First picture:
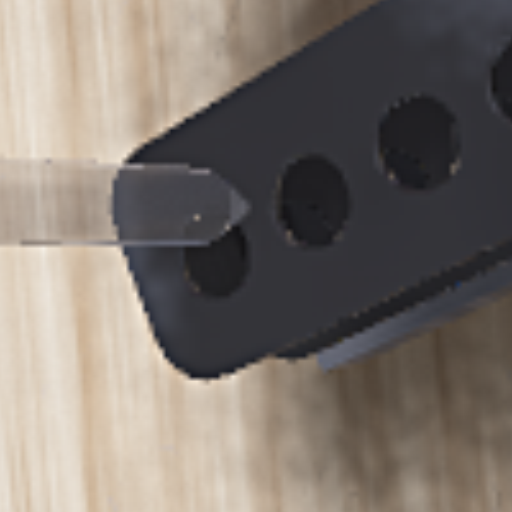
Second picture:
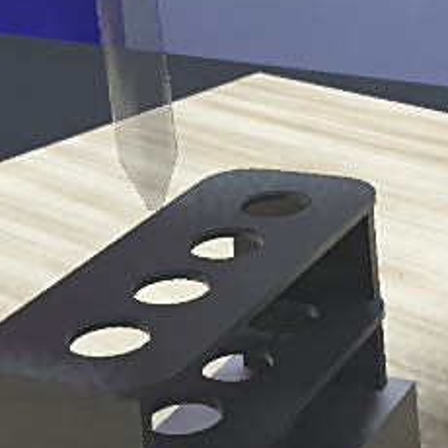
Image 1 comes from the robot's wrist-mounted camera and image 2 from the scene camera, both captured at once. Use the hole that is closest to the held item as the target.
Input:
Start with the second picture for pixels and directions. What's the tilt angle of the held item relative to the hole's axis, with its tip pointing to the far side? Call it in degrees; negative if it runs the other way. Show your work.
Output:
If it were straight, the held item would be seen about 70° from end-on
It's seen about 73° from end-on
Its rear end leans 73 - 70 = 3° to the far side, so its tip points to the near side
=> -3

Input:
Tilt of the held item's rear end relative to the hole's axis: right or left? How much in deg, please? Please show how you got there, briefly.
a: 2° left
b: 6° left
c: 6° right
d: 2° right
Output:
Tip at (155, 208)
30 mm back along its center line: (132, 35)
If it were straight, that would be at (139, 36)
The difference has a component of 7.4 px left
At about 5.92 px/mm, that's 7.4 / 5.92 = 1.2 mm
Its rear end leans asin(1.2 / 30) = 2° that way, so its tip points right
=> a
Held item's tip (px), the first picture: (240, 207)
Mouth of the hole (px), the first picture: (309, 201)
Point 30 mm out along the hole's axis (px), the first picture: (181, 213)
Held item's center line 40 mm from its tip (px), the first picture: (39, 202)
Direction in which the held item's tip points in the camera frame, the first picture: [0.56, 0.04, 0.83]
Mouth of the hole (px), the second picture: (171, 285)
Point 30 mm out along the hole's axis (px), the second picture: (155, 116)
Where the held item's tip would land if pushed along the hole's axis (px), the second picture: (163, 289)
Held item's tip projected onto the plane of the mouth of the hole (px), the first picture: (298, 202)

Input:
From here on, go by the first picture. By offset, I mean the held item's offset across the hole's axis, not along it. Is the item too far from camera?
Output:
Yes

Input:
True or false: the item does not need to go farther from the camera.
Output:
True
